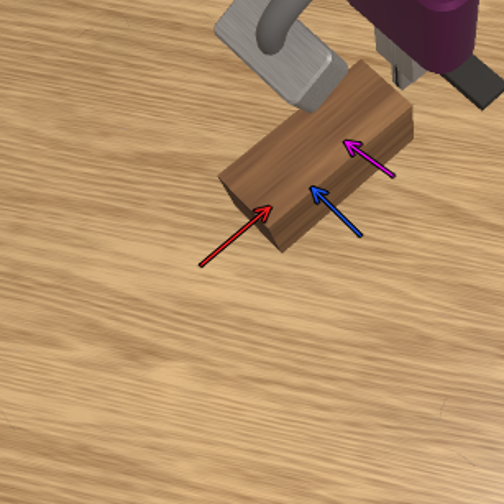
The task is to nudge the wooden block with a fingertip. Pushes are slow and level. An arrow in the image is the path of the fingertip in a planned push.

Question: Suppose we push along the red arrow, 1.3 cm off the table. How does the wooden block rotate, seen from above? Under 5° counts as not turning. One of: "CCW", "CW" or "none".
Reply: none
